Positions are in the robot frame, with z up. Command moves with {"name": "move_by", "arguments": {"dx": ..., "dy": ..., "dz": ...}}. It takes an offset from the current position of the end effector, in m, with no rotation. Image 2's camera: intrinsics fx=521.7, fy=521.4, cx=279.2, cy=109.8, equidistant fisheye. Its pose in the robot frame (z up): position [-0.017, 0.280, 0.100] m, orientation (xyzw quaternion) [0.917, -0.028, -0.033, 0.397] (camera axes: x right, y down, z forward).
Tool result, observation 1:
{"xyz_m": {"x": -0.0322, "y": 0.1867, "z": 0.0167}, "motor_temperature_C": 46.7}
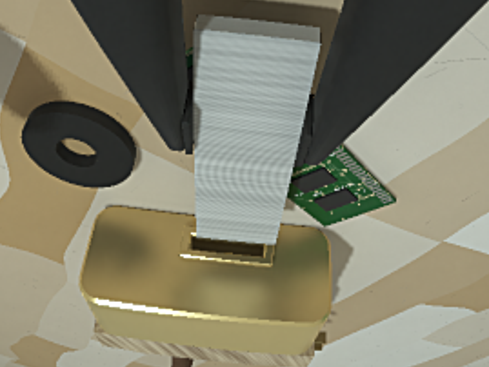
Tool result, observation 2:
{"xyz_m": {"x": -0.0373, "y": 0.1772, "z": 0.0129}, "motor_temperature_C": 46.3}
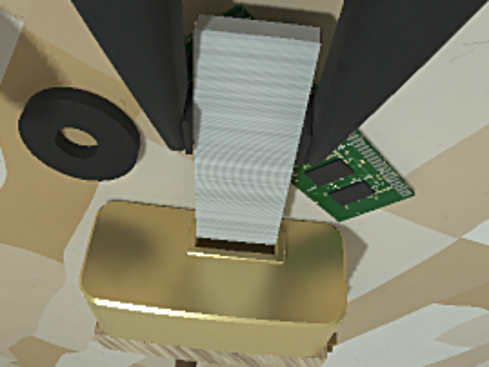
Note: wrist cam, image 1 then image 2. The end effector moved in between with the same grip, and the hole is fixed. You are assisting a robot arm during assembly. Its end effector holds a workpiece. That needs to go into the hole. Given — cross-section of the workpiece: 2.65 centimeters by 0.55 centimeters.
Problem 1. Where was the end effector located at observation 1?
{"x": -0.0322, "y": 0.1867, "z": 0.0167}
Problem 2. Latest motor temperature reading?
46.3 C
